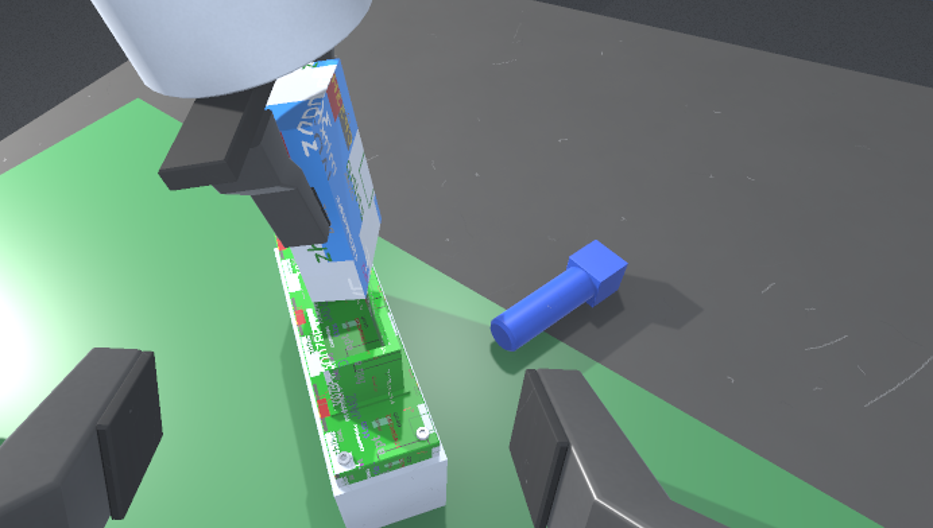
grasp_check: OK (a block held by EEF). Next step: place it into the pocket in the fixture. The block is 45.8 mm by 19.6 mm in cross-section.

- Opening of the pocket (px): (344, 304)
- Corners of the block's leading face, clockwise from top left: (335, 223), (381, 219), (365, 299), (312, 302)
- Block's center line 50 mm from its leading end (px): (311, 141)
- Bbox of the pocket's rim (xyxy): [303, 253, 390, 362]
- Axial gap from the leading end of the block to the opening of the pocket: 27 mm
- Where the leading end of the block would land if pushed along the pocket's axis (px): (356, 301)
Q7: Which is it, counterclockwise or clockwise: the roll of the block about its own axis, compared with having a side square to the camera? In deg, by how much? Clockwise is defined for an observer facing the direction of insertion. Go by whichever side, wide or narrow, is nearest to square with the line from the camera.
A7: Clockwise, 21°
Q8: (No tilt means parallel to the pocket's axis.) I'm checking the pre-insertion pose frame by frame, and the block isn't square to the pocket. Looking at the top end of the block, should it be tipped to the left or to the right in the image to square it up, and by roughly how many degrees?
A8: To the right, about 6°
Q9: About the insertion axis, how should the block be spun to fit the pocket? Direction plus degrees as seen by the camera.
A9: CCW 22°
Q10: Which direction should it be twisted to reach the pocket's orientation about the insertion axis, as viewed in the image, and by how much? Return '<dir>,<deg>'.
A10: counterclockwise,22
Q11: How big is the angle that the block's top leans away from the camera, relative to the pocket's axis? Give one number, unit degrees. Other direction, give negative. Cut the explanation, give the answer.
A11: +10
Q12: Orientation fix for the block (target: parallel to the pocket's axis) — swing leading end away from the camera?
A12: Yes
